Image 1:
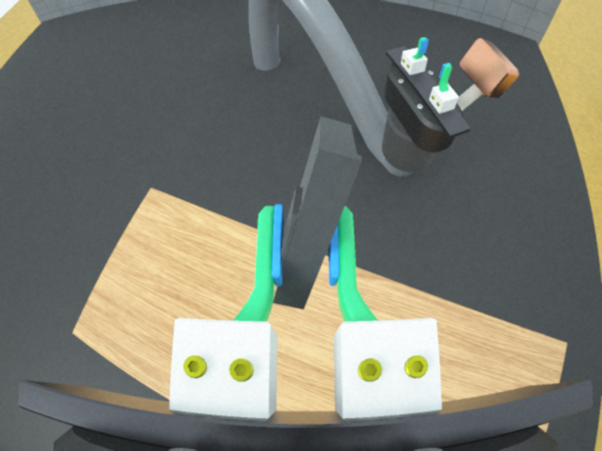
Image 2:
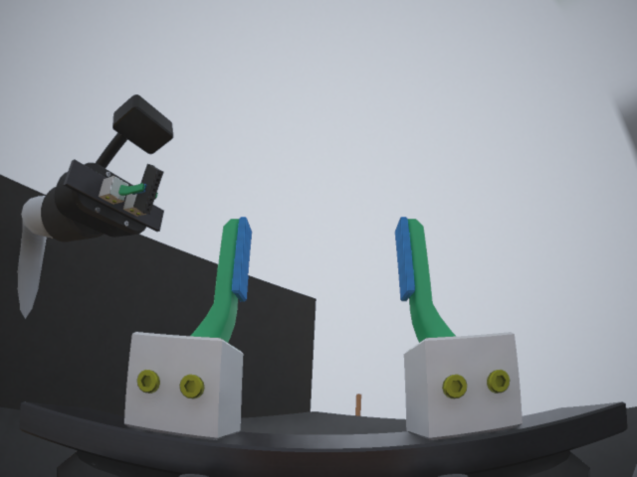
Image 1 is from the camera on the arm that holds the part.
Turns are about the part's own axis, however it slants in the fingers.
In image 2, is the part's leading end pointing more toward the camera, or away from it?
Toward
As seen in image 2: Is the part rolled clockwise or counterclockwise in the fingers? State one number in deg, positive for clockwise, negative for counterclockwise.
-14
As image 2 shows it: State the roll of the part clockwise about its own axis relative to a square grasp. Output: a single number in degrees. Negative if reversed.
-14
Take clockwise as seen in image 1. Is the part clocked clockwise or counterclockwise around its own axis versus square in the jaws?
Clockwise
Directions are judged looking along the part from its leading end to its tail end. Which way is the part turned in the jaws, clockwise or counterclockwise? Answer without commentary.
Counterclockwise
